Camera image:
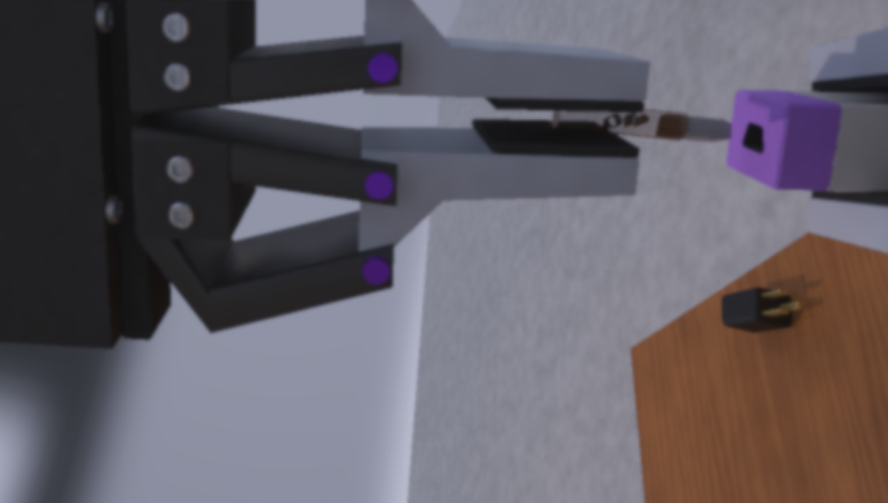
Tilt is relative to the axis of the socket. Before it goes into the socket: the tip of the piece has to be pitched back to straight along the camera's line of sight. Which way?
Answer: Away from the lens

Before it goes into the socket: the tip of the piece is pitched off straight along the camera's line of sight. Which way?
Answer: Toward the lens

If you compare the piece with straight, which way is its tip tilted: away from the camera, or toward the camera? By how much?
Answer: Toward the camera, 7 degrees

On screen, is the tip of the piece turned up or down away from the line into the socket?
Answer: down

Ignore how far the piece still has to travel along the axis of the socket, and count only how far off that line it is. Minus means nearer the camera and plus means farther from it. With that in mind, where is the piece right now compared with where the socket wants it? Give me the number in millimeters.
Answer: -4.0 mm

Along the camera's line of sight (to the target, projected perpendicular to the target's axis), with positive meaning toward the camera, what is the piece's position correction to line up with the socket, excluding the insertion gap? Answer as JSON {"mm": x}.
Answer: {"mm": -4.0}

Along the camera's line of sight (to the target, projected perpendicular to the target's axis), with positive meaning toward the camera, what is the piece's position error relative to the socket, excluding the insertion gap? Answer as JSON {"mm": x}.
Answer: {"mm": 4.0}

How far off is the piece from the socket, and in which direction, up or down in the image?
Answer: 0.9 mm up

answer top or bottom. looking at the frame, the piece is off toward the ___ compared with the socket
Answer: top

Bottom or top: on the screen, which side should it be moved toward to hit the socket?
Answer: bottom

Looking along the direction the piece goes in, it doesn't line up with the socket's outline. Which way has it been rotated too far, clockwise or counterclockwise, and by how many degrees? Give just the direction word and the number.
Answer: counterclockwise 16
